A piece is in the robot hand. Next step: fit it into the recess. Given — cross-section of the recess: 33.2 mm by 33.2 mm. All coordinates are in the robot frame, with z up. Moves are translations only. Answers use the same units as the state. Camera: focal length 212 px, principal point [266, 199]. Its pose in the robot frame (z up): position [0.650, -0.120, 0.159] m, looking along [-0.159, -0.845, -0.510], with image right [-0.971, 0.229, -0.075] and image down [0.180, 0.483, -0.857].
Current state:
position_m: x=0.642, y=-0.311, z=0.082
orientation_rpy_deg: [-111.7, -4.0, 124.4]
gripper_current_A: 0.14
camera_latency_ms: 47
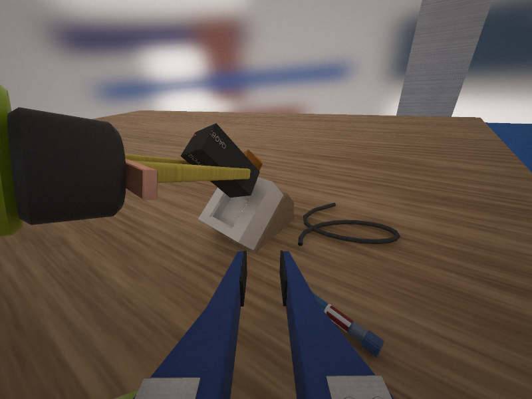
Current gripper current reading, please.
0.14 A
